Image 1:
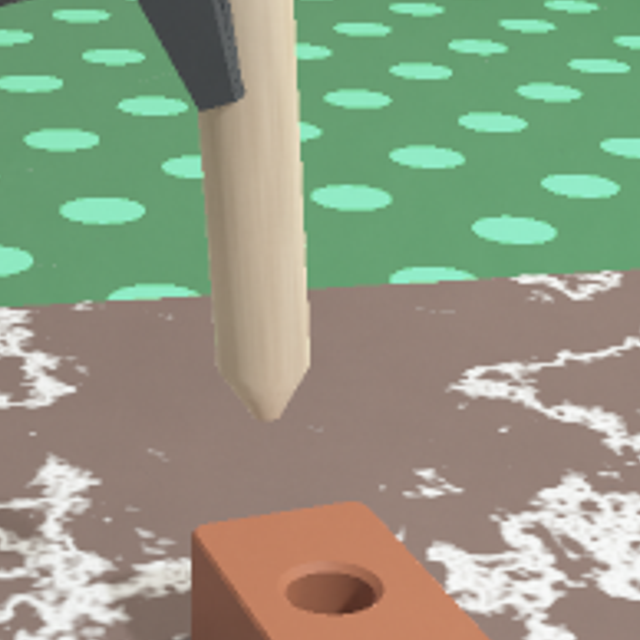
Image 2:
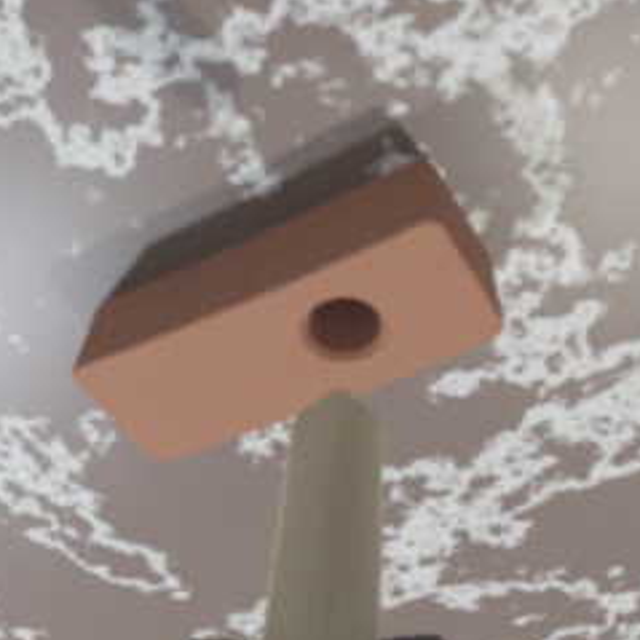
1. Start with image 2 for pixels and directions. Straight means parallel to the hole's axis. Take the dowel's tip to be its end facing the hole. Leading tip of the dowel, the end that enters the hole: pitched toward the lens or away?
Away
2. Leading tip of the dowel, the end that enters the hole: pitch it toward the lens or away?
Toward the lens
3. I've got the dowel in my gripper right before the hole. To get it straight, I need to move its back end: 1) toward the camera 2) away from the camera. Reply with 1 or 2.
2
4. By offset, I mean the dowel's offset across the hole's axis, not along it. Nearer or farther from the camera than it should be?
nearer
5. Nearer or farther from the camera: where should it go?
farther
